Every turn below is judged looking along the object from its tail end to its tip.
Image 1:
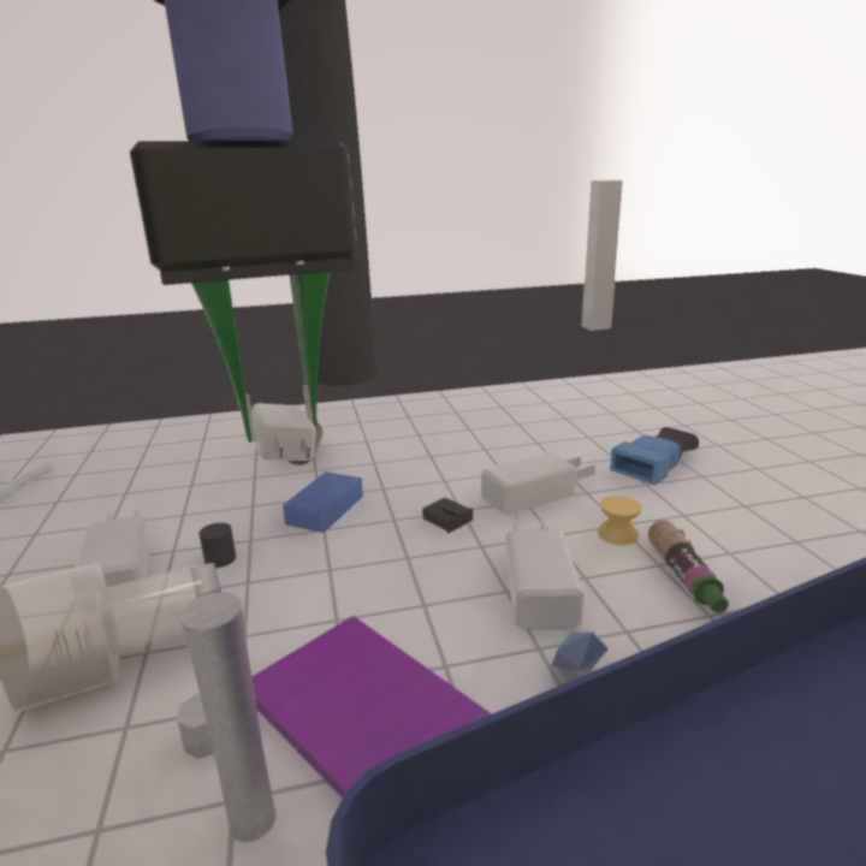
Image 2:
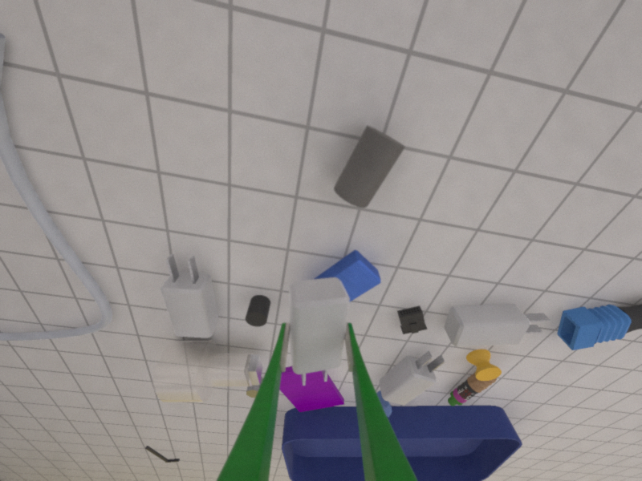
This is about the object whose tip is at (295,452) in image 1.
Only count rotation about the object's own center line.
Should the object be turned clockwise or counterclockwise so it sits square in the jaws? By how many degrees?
Clockwise, 12°
